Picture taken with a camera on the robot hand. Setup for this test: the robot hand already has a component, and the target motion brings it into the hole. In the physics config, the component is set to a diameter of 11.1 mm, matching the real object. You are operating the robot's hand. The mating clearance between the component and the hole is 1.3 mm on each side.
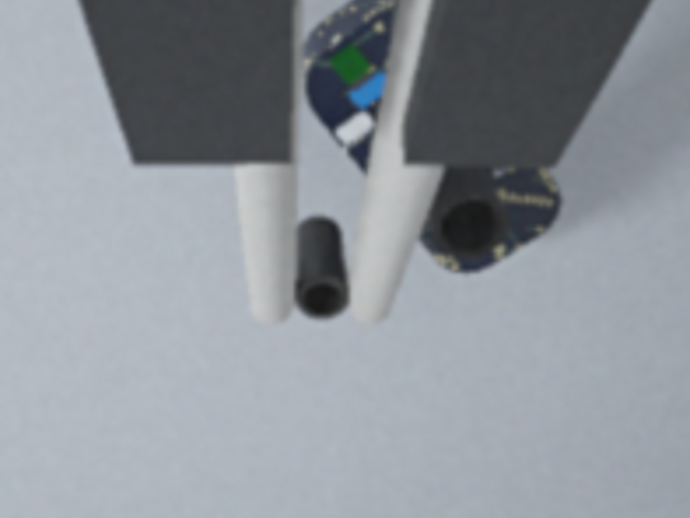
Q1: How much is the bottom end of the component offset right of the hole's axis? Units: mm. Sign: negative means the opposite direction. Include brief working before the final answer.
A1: Tip at (317, 236), hole at (470, 227)
Gap along the axis ≈ 1.1 mm
Pushed straight in, it lands at (317, 233)
Its miss has a component of 151.3 px left
Scale that way ≈ 4.47 px/mm
Offset = 151.3 / 4.47 = 33.8 mm
Final answer: -33.8
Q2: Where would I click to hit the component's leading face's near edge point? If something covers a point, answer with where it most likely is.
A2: (311, 215)
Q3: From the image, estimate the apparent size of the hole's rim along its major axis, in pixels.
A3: 60 px
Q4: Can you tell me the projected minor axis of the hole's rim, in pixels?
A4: 50 px
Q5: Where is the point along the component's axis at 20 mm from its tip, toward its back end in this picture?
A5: (322, 289)
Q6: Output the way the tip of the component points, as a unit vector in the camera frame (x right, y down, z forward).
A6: [-0.02, -0.58, 0.82]
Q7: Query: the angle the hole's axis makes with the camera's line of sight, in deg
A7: 33 deg
